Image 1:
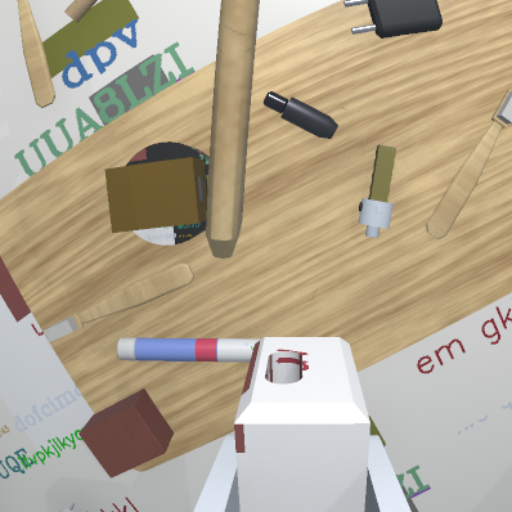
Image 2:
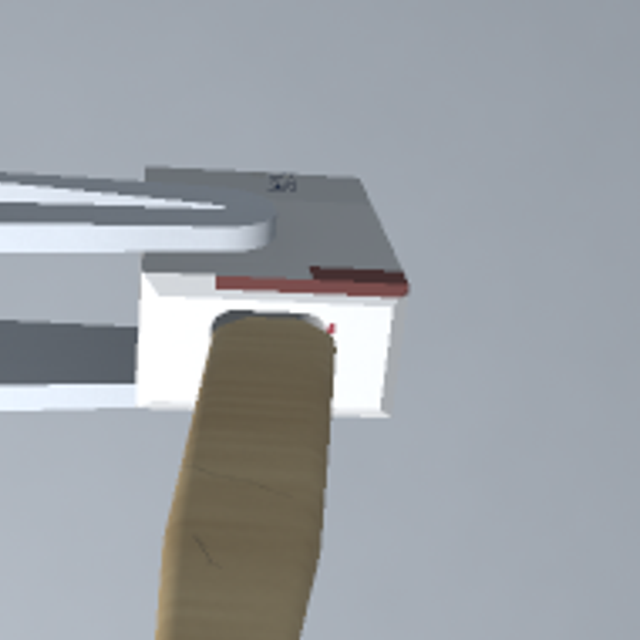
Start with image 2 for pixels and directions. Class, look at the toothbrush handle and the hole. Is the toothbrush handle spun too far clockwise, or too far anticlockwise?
anticlockwise
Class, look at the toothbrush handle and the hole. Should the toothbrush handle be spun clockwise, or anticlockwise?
clockwise
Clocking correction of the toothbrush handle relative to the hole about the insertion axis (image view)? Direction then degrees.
CW 3 deg
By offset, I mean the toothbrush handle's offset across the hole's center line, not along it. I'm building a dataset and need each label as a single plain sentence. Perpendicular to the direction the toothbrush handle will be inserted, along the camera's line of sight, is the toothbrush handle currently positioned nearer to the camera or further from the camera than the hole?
It is positioned nearer to the camera.
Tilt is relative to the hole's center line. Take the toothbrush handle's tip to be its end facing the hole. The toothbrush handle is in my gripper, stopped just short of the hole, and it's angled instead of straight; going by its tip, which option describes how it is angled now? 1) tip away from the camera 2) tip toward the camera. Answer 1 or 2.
2
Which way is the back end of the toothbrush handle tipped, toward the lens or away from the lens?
Away from the lens
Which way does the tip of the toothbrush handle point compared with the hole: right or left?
Right
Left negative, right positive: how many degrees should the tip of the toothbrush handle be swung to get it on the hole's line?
-10°
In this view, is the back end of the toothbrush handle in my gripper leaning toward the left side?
Yes
